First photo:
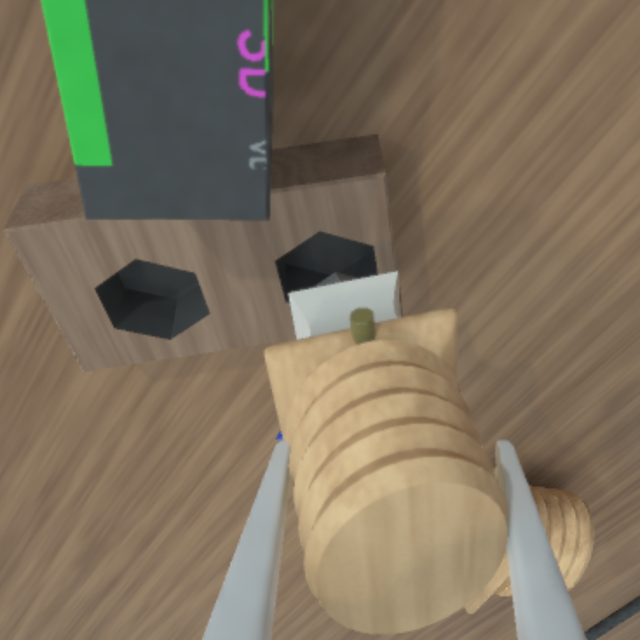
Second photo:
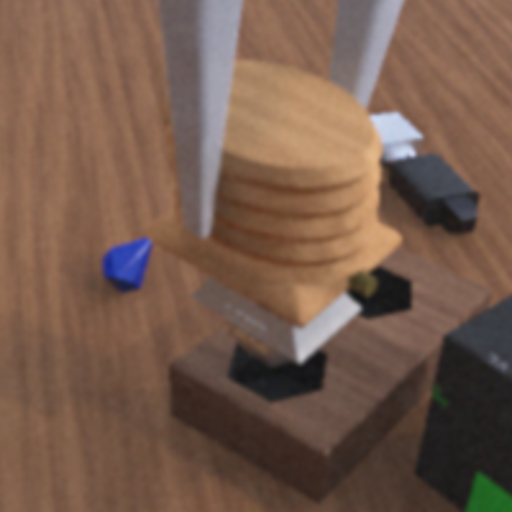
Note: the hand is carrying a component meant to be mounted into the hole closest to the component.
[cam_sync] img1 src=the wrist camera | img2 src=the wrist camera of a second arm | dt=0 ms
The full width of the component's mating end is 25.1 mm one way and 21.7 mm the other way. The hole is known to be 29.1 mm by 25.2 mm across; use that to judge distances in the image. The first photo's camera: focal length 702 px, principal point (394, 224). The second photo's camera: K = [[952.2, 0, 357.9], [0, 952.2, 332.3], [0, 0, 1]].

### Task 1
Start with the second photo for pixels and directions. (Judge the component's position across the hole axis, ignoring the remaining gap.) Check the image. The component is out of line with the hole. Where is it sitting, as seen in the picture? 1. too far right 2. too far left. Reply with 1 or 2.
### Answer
2
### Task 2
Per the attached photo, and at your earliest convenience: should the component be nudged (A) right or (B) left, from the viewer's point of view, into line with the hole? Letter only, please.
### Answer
A
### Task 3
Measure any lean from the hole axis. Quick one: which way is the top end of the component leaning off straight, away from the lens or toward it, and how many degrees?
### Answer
Toward the lens, 6°
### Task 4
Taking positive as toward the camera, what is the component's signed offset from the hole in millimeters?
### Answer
+1.8 mm
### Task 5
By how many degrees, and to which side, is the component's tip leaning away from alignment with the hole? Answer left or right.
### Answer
4 degrees, right
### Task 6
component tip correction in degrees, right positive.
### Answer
-4
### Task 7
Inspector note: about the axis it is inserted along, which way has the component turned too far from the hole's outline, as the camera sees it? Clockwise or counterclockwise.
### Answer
clockwise
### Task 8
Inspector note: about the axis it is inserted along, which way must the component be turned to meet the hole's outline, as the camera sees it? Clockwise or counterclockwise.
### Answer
counterclockwise
